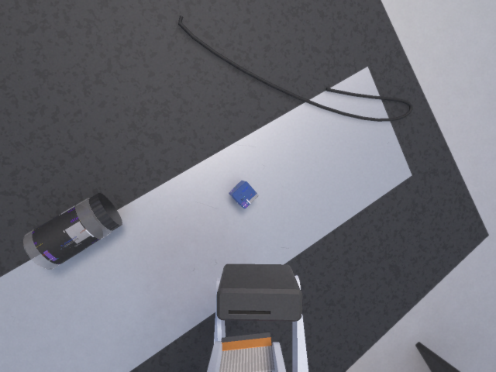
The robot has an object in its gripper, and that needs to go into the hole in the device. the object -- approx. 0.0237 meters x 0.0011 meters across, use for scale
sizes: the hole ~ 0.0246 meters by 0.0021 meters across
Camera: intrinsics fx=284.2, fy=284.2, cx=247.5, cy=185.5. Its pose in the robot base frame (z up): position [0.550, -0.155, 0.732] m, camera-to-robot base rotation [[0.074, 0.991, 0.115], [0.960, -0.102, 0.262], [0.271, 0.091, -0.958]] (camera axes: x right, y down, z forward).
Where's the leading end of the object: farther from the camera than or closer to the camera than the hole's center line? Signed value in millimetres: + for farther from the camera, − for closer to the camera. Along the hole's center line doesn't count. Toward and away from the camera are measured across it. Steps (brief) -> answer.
Leading end at (245, 336), hole at (249, 312)
Gap along the axis ≈ 29.3 mm
Pushed straight in, it lands at (246, 306)
Its miss has a component of 5.9 px closer to the camera
Scale that way ≈ 1.65 px/mm
Offset = 5.9 / 1.65 = 3.6 mm
Final answer: -3.6
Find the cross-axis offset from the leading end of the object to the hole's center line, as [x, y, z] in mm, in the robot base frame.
[3.7, 1.4, 0.6]
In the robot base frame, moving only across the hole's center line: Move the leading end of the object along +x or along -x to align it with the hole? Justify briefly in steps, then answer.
Move right ≈ 1.8 mm, along [0.08, 0.96, 0.28]
Move farther from the camera ≈ 3.6 mm, along [1.00, -0.09, 0.03]
x: 1.8 × 0.08 + 3.6 × 1.0 = 3.7 mm
Final answer: +x
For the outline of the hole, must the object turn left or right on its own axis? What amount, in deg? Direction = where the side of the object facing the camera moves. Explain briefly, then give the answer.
Across its leading end, its midline runs from (221, 338) to (270, 333)
Matched to the hole, that would run from (221, 335) to (270, 336)
So it's rolled about 7° left
Final answer: right, 7°
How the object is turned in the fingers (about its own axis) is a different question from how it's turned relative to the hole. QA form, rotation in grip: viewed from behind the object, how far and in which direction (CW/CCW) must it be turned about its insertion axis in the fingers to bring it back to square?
7° CW
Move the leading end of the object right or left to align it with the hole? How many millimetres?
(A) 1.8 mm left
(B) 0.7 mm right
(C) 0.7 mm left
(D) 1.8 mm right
D
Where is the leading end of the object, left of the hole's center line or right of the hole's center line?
left
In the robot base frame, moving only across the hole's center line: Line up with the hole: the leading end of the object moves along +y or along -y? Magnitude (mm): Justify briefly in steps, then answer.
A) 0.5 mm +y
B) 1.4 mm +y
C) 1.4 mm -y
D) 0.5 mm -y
Move right ≈ 1.8 mm, along [0.08, 0.96, 0.28]
Move farther from the camera ≈ 3.6 mm, along [1.00, -0.09, 0.03]
y: 1.8 × 0.96 + 3.6 × -0.09 = 1.4 mm
Final answer: B
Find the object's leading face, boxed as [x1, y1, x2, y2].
[221, 332, 270, 339]
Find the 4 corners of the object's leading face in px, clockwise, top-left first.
(221, 337), (270, 332), (270, 334), (221, 339)
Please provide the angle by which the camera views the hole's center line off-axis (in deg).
28°
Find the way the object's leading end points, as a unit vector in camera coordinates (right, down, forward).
[0.01, -0.07, 1.00]
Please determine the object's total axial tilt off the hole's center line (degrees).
0°
